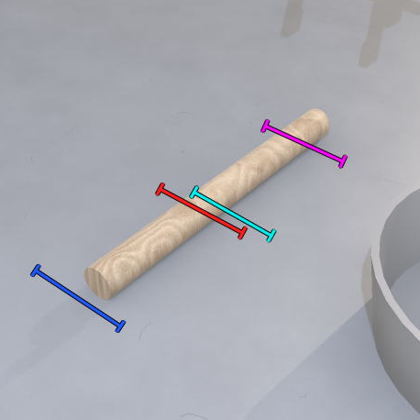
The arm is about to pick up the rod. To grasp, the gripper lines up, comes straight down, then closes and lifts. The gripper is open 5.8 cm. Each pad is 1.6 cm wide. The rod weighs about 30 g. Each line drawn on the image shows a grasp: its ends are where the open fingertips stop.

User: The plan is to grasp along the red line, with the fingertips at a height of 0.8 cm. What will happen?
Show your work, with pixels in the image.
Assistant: Open fingertips: (160, 189) and (242, 232)
Way in: clear.
The fingers overlap it by 1.0 cm from their tips.
Width at the pads: 1.7 cm
Once gripped, the pads press on it head-on.
Weight: about 30 g
Center of mass: (222, 191), 2.0 cm horizontally from the middle of where it's gripped
The pads can hold that.
Answer: It's held firmly, and lifts cleanly.
